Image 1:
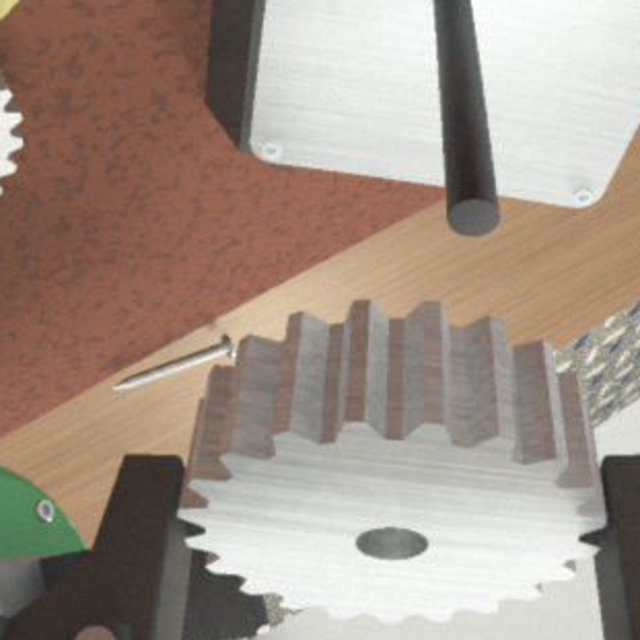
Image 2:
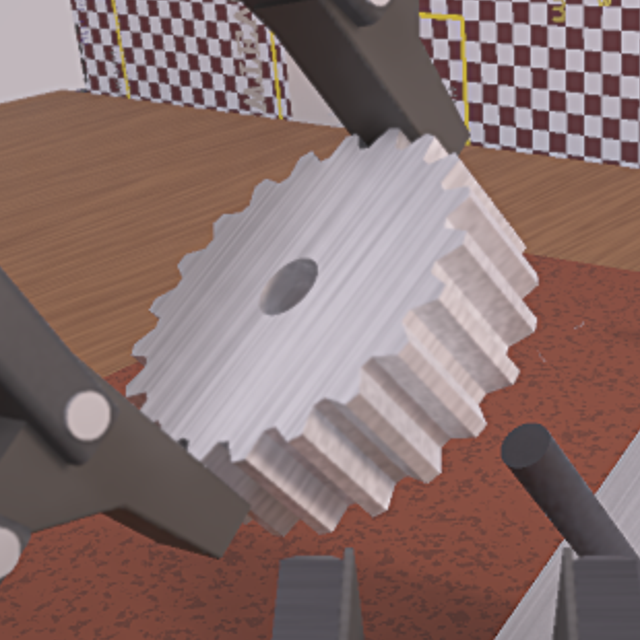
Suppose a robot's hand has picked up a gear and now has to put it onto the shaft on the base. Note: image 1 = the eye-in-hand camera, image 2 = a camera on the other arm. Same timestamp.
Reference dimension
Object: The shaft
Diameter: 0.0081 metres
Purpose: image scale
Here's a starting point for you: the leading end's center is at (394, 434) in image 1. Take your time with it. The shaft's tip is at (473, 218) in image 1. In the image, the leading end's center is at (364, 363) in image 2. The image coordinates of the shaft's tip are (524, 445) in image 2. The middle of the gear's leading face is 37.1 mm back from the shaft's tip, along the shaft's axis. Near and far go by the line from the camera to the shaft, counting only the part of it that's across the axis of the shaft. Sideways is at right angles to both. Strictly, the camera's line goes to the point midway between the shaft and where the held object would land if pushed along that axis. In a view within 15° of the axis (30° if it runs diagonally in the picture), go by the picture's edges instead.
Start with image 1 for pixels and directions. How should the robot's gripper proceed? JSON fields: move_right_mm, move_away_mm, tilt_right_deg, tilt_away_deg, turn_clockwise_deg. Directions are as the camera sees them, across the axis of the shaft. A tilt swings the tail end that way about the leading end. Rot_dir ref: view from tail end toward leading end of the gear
{"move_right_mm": 12.1, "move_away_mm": 0.4, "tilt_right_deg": 1, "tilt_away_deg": 5, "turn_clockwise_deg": 0}
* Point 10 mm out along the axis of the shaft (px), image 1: (477, 268)
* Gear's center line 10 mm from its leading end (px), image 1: (392, 503)
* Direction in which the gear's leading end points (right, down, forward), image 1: [0.02, -0.74, 0.67]
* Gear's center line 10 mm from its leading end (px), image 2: (316, 315)
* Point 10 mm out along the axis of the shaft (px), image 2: (496, 407)
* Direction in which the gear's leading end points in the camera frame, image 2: [0.52, 0.56, 0.65]
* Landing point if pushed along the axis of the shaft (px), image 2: (492, 514)
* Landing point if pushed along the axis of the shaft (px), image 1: (393, 220)
